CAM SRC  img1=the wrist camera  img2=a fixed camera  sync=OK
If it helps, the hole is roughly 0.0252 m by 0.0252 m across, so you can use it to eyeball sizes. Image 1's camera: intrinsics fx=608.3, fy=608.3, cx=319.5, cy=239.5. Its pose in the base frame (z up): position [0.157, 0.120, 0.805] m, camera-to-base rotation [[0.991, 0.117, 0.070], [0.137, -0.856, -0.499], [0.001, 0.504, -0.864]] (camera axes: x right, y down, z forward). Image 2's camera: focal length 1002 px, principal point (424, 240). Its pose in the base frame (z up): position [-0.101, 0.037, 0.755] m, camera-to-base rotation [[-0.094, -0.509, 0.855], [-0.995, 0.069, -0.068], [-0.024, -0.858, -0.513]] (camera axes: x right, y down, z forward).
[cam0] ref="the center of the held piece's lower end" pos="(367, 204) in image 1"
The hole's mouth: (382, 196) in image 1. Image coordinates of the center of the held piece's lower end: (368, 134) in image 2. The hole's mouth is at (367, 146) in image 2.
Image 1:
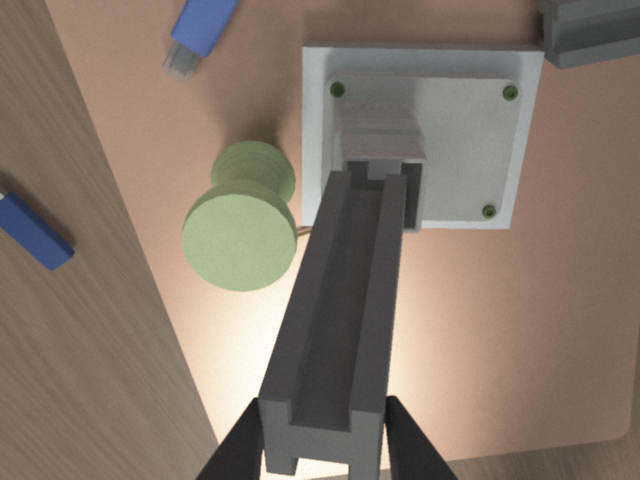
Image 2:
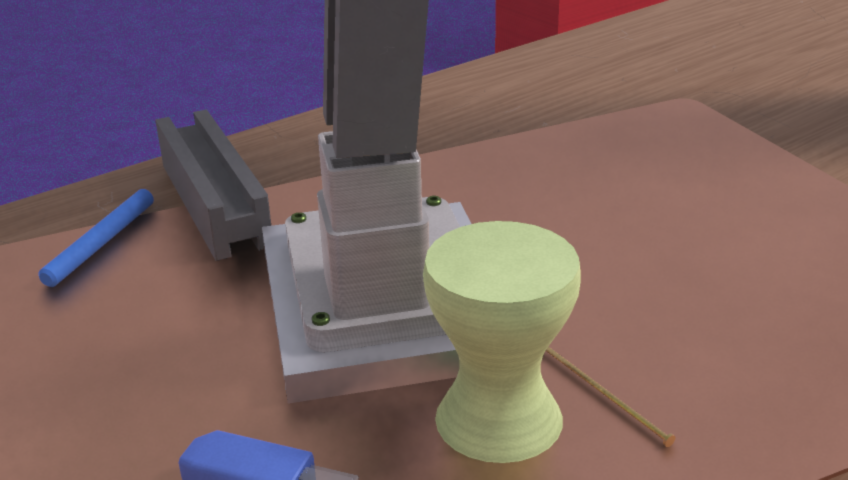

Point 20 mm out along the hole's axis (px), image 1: (388, 224)
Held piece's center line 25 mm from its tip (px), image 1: (359, 246)
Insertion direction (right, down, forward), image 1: [0.00, -0.50, 0.86]
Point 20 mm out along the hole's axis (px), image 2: (364, 87)
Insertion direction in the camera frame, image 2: [0.02, 0.86, 0.51]
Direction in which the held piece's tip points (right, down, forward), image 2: [-0.08, 0.77, 0.63]
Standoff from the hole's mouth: 6.8 mm
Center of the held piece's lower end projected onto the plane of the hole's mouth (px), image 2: (369, 153)
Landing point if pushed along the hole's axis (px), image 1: (366, 195)
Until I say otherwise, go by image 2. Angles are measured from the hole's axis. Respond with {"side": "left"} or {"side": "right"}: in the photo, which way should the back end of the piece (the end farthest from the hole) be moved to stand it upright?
{"side": "left"}
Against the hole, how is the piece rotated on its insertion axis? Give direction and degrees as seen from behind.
Anticlockwise 2°
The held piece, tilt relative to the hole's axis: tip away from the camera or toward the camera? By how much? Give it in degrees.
9 deg away
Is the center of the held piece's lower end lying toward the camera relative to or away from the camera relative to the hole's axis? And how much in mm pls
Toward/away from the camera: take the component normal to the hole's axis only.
5.6 mm toward
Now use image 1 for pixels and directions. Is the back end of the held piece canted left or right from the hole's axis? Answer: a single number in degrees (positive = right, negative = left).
-10
